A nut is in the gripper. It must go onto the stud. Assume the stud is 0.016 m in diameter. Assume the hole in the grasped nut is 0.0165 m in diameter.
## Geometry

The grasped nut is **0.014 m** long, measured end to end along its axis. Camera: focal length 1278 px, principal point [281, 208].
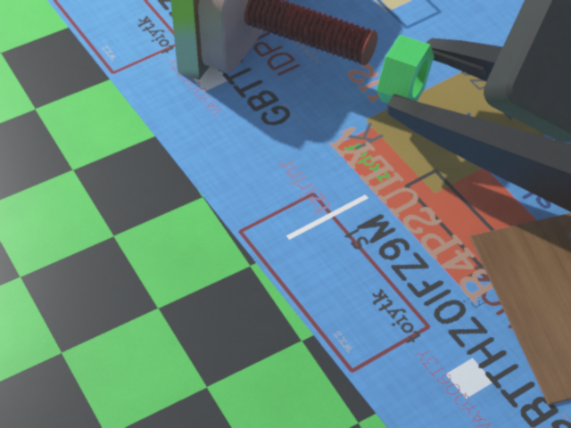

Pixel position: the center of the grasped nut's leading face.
[390, 68]
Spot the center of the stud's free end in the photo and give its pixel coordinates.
[370, 48]
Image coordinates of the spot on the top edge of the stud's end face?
[376, 32]
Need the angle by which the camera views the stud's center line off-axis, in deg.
75 degrees
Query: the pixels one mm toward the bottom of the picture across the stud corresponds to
2.4
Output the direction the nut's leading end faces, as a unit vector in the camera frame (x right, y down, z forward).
[-0.89, -0.35, 0.29]
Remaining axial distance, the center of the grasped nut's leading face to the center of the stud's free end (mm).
12.1 mm
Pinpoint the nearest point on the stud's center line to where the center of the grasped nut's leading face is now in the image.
[397, 57]
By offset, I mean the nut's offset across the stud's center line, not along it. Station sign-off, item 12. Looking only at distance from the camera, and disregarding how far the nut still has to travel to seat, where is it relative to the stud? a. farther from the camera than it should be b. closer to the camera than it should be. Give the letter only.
b
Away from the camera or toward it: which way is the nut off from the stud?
toward
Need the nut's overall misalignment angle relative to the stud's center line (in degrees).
0 degrees
